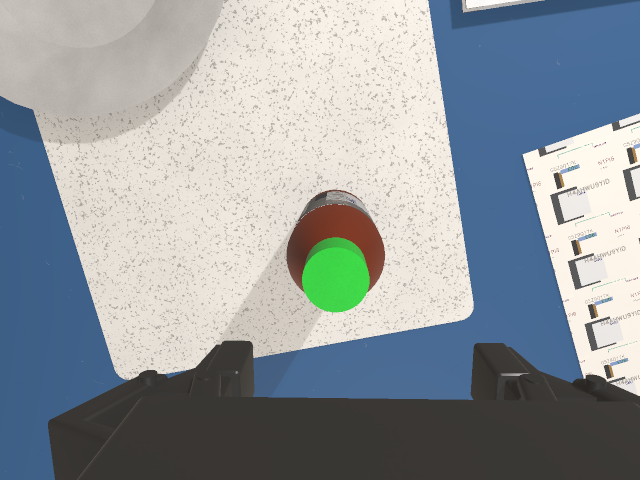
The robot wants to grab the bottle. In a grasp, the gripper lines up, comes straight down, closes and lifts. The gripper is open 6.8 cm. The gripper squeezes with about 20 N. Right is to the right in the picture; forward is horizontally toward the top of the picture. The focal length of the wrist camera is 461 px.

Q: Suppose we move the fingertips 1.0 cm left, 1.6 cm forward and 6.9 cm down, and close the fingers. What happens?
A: It's held firmly, and lifts cleanly.

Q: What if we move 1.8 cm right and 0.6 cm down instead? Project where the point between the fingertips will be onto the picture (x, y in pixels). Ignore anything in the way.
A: (417, 360)

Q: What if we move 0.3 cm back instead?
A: (361, 378)

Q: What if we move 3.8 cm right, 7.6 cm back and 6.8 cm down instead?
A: (429, 449)
